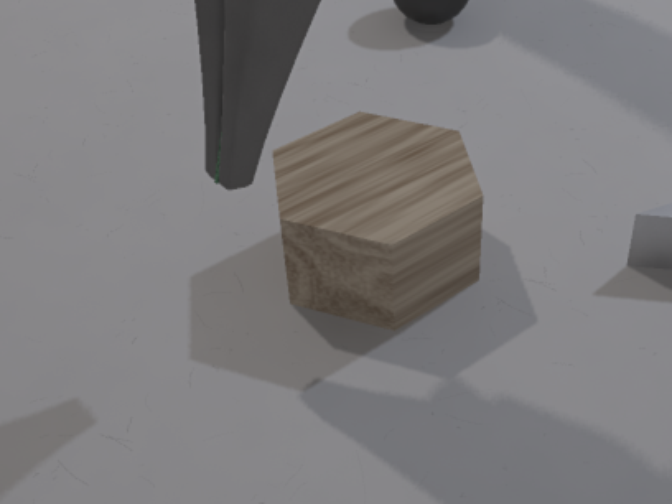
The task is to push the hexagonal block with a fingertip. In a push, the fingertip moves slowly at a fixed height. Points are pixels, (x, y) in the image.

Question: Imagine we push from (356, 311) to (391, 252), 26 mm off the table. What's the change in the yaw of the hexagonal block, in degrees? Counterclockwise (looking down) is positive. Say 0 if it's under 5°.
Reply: 15

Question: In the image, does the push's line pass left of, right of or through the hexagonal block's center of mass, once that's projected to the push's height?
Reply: Right of it

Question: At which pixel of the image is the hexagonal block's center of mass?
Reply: (376, 215)

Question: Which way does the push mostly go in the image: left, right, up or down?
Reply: up
